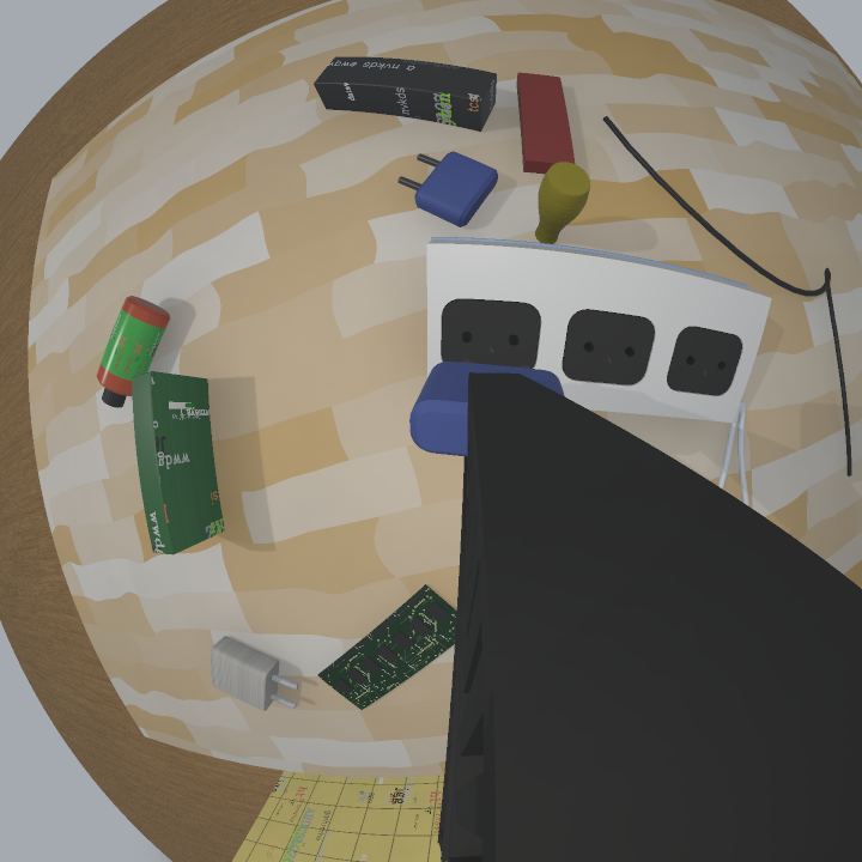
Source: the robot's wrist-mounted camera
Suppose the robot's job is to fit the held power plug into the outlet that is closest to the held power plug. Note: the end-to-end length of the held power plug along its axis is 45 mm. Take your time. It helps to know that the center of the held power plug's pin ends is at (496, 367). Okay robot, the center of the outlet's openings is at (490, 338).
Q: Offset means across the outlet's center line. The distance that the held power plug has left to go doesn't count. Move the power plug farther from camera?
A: No

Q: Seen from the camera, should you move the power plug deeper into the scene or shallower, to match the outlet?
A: Shallower

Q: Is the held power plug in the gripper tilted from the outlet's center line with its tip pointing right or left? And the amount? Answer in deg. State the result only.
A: right, 3.3°
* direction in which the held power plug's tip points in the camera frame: [0.18, -0.51, 0.84]
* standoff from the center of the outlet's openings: 26.7 mm
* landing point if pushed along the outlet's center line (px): (493, 341)
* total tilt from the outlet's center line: 4.3°
